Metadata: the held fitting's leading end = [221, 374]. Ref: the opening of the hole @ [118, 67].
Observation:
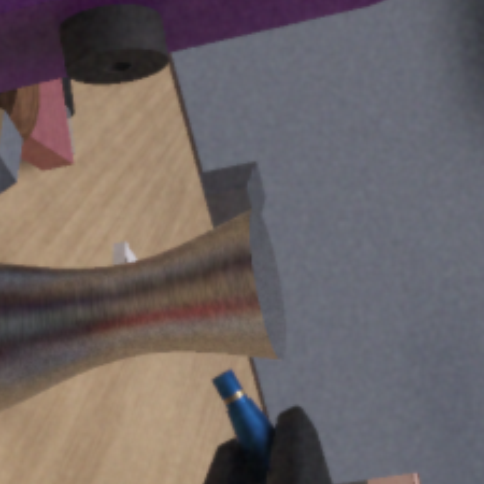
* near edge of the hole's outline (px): [116, 63]
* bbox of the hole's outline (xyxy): [104, 62, 131, 72]
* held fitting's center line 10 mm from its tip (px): [254, 431]
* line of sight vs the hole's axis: 72.2°
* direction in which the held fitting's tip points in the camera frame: [-0.49, -0.86, -0.16]
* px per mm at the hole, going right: 6.7

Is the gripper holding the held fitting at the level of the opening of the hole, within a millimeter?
no
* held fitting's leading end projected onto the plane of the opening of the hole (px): [165, 51]
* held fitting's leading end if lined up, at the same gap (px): [174, 382]

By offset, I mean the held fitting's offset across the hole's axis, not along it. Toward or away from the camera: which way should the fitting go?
Away from the camera

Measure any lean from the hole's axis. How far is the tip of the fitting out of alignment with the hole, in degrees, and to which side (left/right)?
20.2 degrees, left

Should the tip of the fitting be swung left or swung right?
It should be swung right.
